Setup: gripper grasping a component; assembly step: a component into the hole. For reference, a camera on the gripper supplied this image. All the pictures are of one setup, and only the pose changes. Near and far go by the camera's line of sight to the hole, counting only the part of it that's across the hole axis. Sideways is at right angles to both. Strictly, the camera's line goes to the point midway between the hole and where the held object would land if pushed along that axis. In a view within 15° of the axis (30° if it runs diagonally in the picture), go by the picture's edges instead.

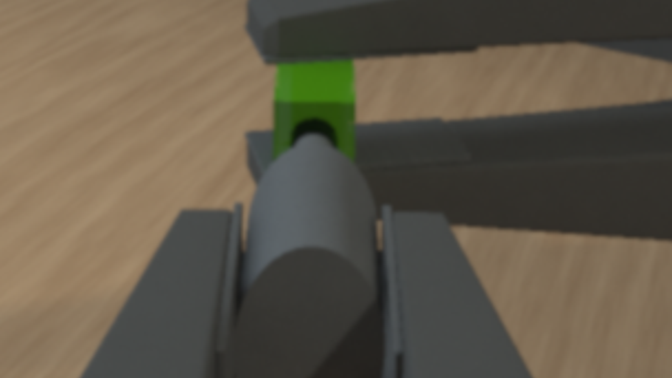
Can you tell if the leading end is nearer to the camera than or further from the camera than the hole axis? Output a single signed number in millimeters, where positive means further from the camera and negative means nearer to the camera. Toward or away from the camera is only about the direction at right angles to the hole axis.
0
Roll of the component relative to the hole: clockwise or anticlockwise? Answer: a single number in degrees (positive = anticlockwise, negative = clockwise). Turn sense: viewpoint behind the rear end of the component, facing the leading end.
0
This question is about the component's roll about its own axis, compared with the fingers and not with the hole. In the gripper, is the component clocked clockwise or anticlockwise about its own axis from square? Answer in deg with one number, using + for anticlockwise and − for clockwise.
0
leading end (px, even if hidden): (313, 170)

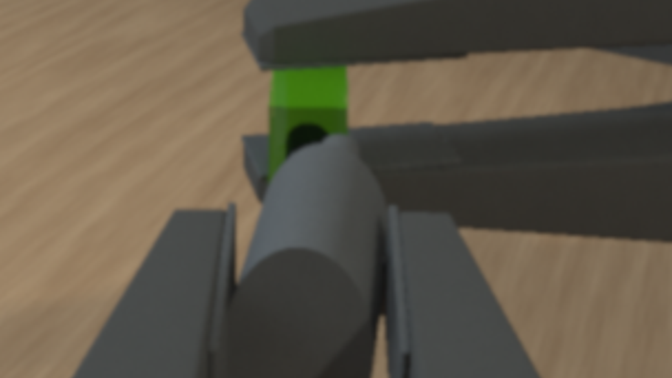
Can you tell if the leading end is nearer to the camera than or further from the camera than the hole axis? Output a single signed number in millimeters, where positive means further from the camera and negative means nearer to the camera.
-3
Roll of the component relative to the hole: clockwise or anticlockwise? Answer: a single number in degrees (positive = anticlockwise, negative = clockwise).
0
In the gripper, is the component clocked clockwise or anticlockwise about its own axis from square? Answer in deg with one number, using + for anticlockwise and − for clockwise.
0
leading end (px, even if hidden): (339, 170)

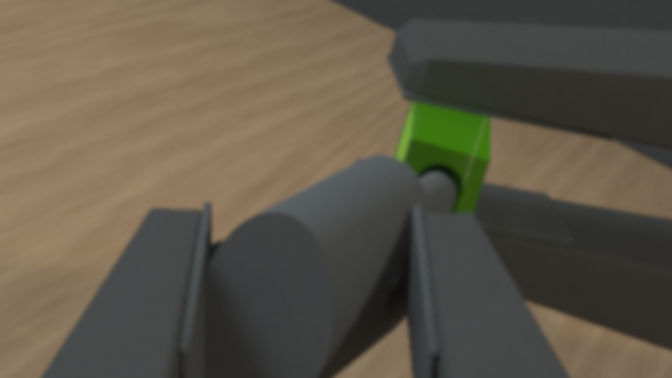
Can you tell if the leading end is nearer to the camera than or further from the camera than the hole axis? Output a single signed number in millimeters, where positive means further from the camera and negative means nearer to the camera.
0
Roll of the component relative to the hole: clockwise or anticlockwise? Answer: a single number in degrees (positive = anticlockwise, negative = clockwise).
0
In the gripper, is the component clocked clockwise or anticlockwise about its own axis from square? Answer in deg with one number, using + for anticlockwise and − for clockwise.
-15
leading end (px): (432, 209)

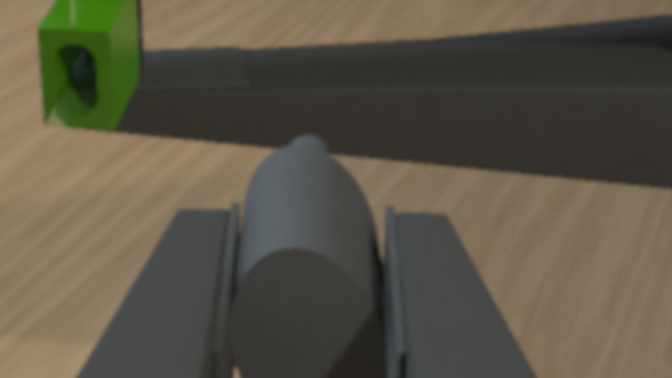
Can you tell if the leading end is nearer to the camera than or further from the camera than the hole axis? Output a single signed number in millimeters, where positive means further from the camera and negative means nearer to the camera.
-14
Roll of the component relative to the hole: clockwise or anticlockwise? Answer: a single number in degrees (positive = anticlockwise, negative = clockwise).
14
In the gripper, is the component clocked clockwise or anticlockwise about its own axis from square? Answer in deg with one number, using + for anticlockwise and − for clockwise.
14
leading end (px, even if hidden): (313, 170)

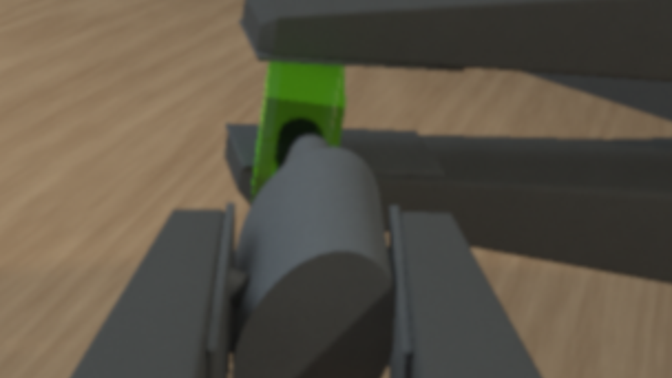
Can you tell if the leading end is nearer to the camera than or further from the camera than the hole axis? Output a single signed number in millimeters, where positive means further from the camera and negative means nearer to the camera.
-2
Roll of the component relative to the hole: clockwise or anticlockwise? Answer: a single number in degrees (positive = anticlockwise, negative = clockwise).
-14
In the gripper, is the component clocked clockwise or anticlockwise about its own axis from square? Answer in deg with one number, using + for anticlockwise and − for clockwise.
-21
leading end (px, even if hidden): (302, 170)

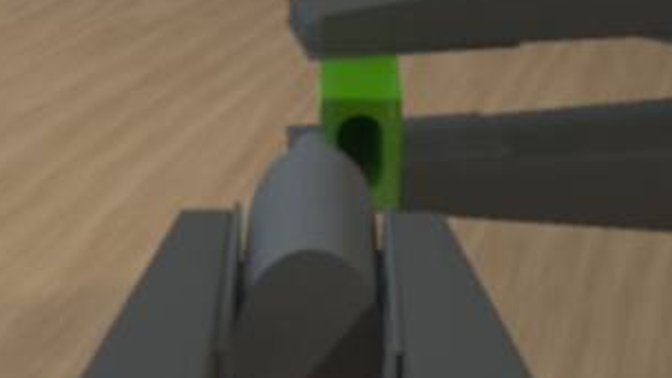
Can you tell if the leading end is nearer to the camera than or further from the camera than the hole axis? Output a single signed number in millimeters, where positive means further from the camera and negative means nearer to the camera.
0
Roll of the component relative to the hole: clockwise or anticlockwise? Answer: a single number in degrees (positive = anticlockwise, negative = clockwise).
0
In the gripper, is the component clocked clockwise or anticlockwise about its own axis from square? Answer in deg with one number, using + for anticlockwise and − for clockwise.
0
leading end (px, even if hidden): (313, 168)

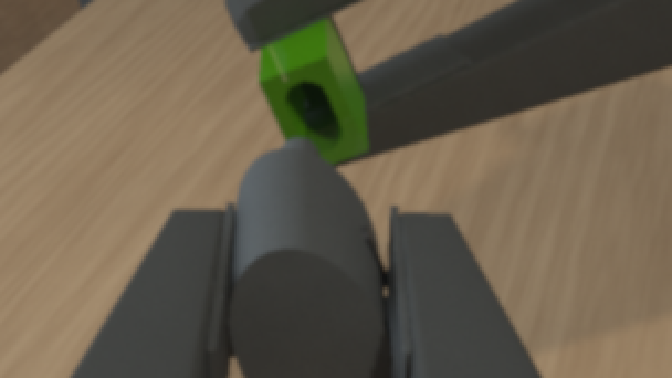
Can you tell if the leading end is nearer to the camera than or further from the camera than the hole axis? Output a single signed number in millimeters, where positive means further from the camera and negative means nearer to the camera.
-3
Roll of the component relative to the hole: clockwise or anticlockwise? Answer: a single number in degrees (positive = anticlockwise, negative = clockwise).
-1
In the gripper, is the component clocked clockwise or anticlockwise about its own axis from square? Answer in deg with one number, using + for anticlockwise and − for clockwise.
22
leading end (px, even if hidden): (306, 172)

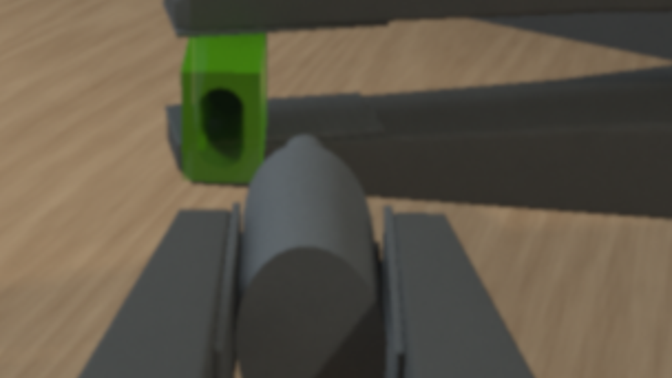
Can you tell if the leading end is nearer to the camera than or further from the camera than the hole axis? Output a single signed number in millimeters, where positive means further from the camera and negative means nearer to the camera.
0
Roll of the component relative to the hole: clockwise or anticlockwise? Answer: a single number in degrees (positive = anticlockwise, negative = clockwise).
7
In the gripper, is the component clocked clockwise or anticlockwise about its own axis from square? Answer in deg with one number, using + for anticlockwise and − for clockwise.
7
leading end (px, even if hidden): (306, 170)
